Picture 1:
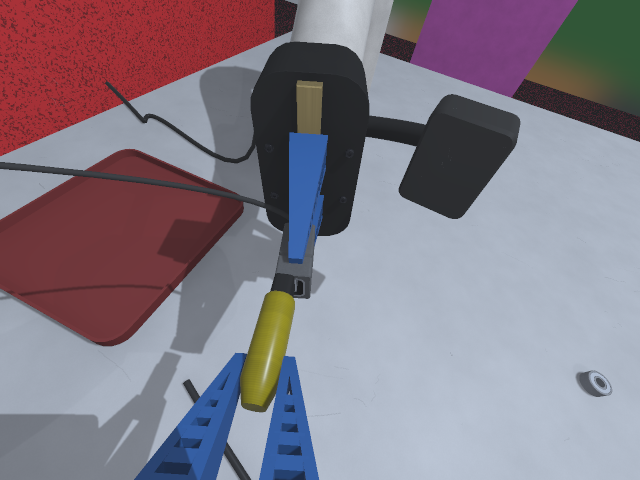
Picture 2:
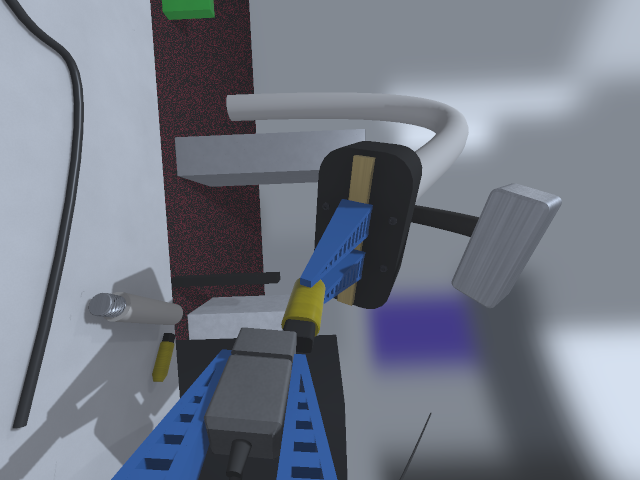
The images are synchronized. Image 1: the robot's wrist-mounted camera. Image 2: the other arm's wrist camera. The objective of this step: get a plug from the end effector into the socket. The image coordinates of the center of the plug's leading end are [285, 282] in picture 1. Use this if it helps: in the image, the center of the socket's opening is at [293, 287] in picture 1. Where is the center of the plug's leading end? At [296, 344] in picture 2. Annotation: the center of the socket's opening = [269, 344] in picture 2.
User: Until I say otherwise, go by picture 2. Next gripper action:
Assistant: Tilt the plug's rear end 3° left and 4° toward the camera, pivoting on its leading end. Shift the plug 9.1 mm left and 1.2 mm toward the camera. Then slide it straight in.
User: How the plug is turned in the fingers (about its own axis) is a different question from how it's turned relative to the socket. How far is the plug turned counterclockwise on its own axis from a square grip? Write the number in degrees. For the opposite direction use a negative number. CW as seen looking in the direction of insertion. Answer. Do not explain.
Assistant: 0
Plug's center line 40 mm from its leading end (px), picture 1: [256, 397]
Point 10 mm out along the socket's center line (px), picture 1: [290, 309]
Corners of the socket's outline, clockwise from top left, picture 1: [283, 279], [302, 280], [302, 295], [284, 294]
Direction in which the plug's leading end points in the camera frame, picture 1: [0.12, -0.71, 0.69]
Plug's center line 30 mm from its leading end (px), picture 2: [307, 295]
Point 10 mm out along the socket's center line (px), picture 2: [275, 322]
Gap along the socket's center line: 3.2 mm
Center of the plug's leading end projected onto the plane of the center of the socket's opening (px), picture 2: [295, 351]
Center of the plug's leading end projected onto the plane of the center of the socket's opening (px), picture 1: [286, 275]
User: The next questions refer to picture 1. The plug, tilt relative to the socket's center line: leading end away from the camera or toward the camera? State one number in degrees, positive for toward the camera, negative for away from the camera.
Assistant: -2
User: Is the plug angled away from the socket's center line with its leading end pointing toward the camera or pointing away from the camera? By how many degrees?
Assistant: Away, 2°
